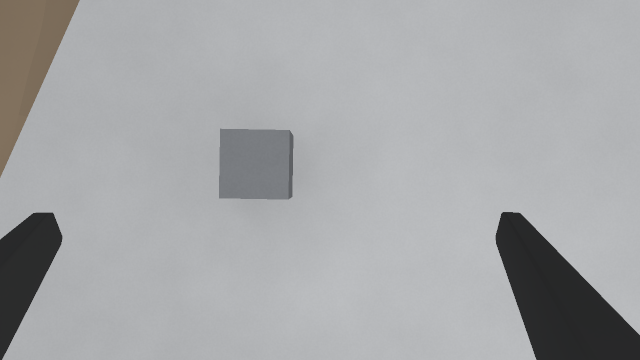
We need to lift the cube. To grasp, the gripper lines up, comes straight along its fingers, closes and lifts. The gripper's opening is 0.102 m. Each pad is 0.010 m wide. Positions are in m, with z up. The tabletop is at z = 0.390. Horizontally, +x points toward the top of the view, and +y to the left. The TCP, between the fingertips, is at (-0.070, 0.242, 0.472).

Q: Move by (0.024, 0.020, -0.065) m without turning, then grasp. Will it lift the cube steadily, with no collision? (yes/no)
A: yes

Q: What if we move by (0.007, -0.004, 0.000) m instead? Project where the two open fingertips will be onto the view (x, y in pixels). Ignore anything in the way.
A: (74, 196) and (514, 196)

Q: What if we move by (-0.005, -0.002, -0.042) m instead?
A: (133, 228) and (457, 228)
